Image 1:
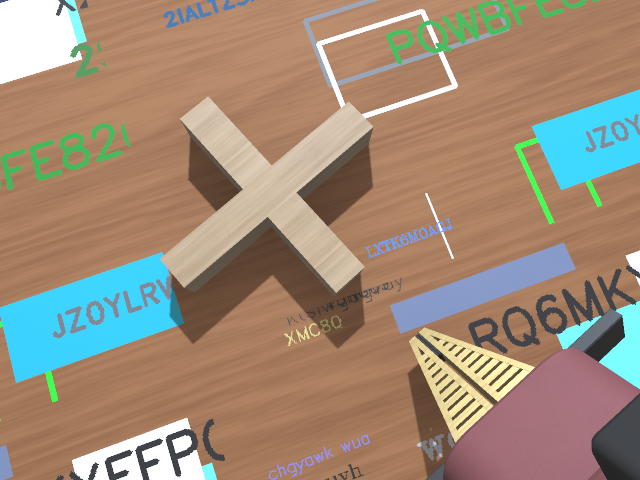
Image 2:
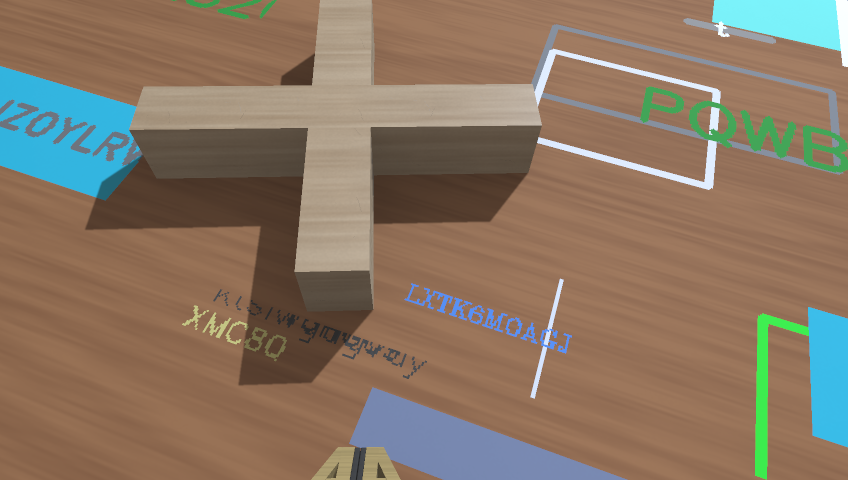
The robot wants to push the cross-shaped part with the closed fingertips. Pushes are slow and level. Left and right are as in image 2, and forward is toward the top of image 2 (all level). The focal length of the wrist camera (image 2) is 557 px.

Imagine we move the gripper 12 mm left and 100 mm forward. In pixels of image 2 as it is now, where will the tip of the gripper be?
[342, 140]

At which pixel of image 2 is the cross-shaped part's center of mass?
[343, 131]

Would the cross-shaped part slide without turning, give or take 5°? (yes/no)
yes

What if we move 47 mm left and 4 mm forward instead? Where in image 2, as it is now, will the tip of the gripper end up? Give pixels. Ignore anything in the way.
[158, 441]

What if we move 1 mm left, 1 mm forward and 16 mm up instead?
[352, 439]
